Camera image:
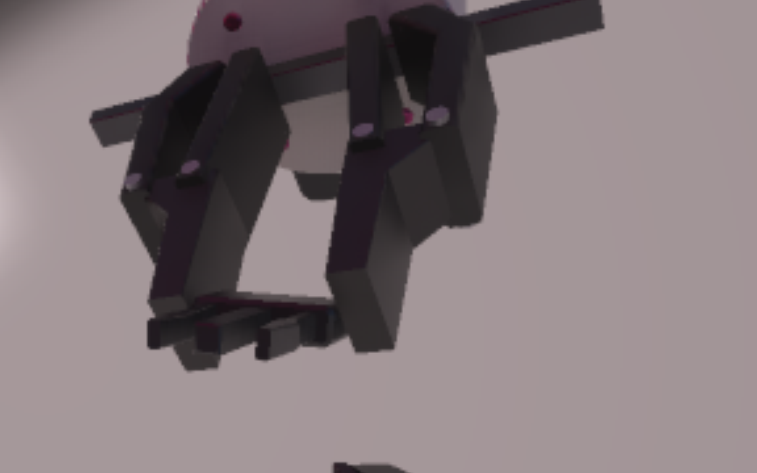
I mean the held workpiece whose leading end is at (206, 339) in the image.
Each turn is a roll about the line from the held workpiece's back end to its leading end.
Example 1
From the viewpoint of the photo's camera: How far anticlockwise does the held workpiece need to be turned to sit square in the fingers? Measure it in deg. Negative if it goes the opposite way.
12

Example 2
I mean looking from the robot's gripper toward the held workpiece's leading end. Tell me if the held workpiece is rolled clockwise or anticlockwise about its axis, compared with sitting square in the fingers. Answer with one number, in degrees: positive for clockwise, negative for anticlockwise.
-12

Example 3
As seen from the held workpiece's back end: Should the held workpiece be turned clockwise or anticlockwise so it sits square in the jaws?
Clockwise
